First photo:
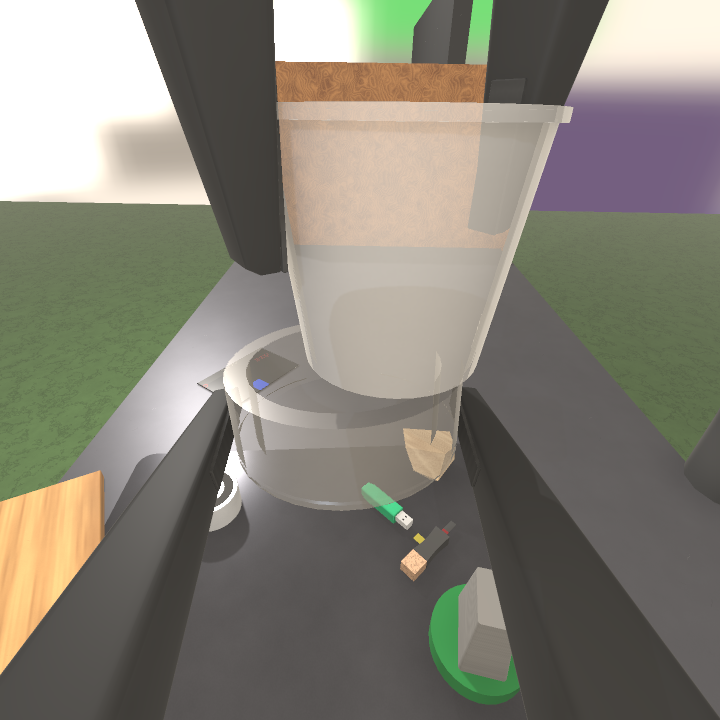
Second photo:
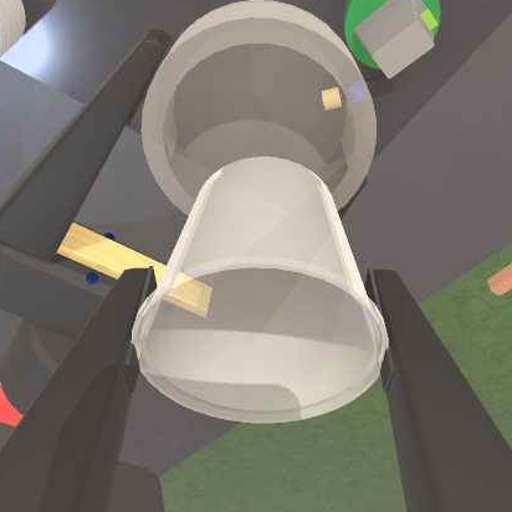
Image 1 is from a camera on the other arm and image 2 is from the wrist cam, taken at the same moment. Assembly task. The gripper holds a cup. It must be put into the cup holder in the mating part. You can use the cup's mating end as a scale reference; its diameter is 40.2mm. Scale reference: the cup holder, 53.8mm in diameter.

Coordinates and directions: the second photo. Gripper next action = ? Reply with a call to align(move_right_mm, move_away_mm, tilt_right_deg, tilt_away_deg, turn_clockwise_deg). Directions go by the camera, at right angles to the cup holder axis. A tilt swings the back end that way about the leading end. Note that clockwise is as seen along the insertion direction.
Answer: align(-2.0, -18.4, 1, -5, 0)
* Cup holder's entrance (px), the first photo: (344,359)
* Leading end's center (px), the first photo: (390,348)
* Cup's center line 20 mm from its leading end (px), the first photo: (395,266)
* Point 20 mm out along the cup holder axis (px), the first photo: (340,290)
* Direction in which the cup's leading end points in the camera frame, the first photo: [-0.01, 0.86, 0.52]
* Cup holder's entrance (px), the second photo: (259,143)
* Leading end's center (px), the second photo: (265,217)
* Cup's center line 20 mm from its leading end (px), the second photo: (263,265)
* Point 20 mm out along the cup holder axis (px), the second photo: (258,177)
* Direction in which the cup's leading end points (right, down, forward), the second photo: [0.01, -0.66, 0.75]
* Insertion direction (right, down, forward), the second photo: [-0.01, -0.59, 0.81]
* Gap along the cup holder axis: 9.6 mm
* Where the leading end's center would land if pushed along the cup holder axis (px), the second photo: (265,200)
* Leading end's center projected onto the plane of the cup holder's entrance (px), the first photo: (390,383)
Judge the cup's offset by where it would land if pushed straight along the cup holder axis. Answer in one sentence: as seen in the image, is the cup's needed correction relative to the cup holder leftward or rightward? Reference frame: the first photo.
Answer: Its needed correction is leftward.
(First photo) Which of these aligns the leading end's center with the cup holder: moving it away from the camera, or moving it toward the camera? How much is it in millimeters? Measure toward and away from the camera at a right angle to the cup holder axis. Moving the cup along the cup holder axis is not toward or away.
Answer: 14.0 mm away
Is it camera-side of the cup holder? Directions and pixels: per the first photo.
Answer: Yes.
